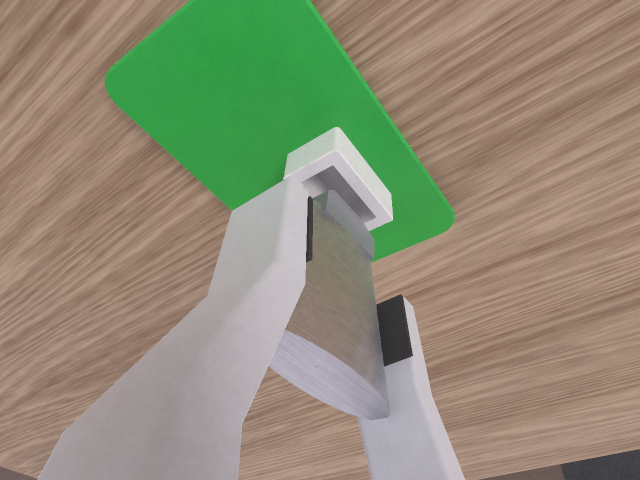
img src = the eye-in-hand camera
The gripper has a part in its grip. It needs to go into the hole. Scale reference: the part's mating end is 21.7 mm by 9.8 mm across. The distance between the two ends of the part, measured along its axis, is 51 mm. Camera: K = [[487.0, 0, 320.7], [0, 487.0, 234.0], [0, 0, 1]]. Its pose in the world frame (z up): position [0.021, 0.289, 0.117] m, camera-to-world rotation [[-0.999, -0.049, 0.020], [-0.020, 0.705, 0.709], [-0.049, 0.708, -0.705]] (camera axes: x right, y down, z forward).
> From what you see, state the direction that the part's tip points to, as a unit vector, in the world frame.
[-0.04, -0.04, -1.00]
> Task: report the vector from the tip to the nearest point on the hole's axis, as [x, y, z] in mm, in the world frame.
[-0.2, -0.3, 0.0]
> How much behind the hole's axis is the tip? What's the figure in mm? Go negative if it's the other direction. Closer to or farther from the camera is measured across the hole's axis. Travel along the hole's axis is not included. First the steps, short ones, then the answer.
Tip at (339, 207), hole at (339, 200)
Gap along the axis ≈ 2.8 mm
Pushed straight in, it lands at (339, 201)
Its miss has a component of 0.9 px away from the viewer
Scale that way ≈ 2.67 px/mm
Offset = 0.9 / 2.67 = 0.3 mm
Answer: +0.3
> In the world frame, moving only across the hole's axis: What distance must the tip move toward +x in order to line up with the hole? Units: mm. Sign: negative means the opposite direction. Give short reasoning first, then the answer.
Move to the right ≈ 0.2 mm, along [-1.00, -0.02, 0.00]
Move away from the viewer ≈ -0.3 mm, along [-0.02, 1.00, 0.00]
x: 0.2 × -1.0 + -0.3 × -0.02 = -0.2 mm
Answer: -0.2
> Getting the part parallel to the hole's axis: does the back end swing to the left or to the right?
Right
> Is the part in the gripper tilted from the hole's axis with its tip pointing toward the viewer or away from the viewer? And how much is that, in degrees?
Toward, 2 degrees
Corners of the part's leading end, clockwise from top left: (317, 197), (334, 189), (359, 217), (343, 224)
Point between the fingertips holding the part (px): (331, 265)
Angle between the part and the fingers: 7 degrees
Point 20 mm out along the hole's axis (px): (338, 252)
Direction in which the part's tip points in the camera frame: [0.09, -0.73, 0.68]
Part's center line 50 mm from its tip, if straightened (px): (333, 369)
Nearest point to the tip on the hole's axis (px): (339, 206)
